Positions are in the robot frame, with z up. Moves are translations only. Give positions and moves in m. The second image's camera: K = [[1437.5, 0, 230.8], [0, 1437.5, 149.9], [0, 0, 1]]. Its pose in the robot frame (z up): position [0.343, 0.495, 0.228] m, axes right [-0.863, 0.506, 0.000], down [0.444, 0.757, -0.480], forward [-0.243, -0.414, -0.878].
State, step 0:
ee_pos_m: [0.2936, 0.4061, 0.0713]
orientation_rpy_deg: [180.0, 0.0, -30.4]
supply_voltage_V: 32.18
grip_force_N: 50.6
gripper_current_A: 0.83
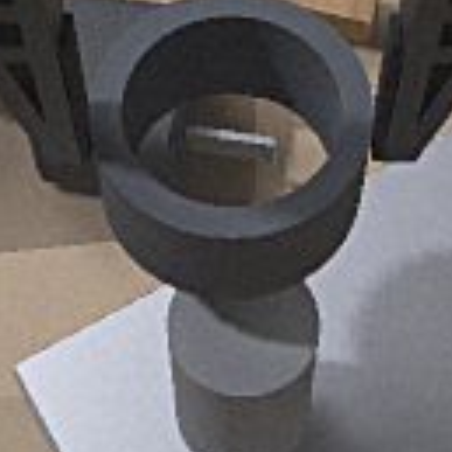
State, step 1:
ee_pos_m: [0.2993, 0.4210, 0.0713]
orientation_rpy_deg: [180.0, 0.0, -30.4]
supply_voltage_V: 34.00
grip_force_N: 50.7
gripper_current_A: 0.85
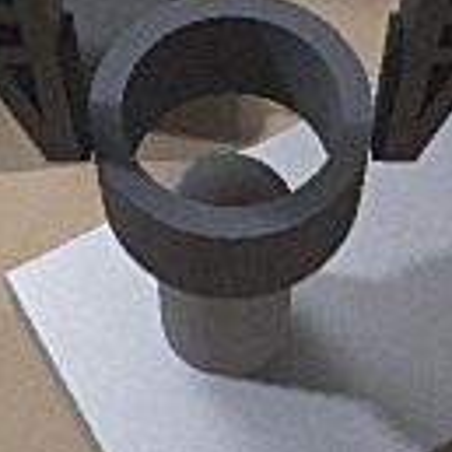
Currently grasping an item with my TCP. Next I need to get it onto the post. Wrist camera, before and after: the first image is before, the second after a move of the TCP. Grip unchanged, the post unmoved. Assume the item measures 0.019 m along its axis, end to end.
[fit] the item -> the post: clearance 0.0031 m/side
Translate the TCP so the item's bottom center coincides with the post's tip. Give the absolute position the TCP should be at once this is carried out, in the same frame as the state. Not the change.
[0.3003, 0.4207, 0.0606]

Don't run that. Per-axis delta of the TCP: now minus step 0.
[0.0057, 0.0149, 0.0000]

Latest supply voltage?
34.00 V
